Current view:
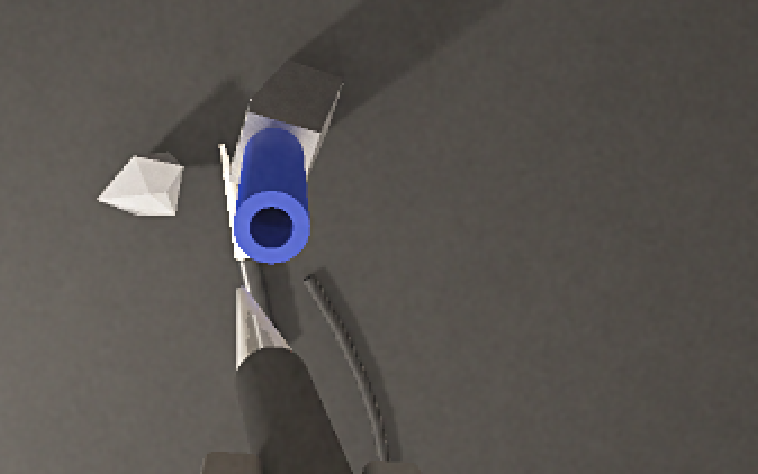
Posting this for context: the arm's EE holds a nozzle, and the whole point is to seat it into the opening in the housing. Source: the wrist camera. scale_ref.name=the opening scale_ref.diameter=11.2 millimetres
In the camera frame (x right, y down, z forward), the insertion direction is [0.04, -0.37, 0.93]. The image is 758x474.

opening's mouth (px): [271, 227]
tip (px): [242, 291]
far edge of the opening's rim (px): [269, 248]
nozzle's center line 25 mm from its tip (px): [256, 333]
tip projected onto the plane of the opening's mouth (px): [249, 216]
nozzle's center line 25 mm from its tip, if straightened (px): [236, 346]
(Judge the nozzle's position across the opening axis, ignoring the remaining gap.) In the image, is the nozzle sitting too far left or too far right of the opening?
Left
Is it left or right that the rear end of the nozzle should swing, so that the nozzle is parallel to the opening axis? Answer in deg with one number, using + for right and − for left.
-8
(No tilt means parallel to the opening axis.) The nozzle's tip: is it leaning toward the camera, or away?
away
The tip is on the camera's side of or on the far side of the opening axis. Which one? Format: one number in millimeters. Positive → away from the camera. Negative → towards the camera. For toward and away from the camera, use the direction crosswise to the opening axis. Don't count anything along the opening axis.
-2.6
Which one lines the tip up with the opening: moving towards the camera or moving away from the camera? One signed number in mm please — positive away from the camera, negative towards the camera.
2.6
